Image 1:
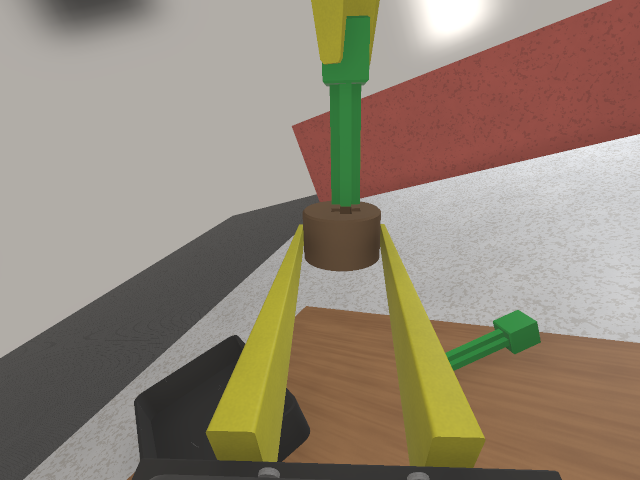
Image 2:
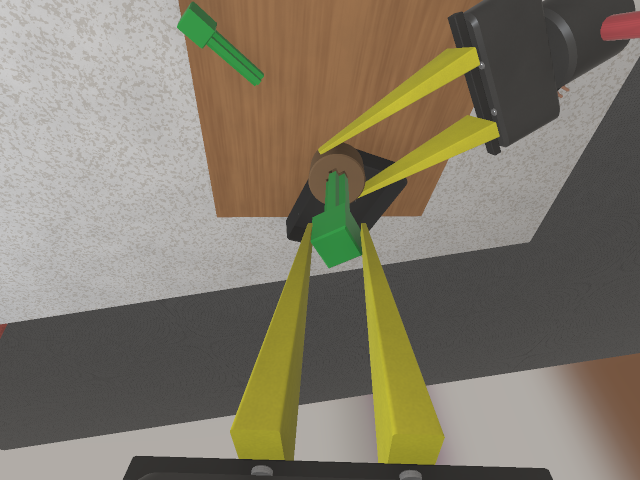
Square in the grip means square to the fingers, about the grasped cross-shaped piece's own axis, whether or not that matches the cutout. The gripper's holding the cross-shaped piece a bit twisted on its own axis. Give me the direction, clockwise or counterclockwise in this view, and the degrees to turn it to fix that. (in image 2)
Clockwise, 28°

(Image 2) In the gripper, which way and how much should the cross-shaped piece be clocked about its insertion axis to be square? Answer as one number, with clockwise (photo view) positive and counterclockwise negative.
28°

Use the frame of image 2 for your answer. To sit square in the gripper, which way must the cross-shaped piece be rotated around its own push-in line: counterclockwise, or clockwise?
It must be rotated clockwise, by 28 degrees.
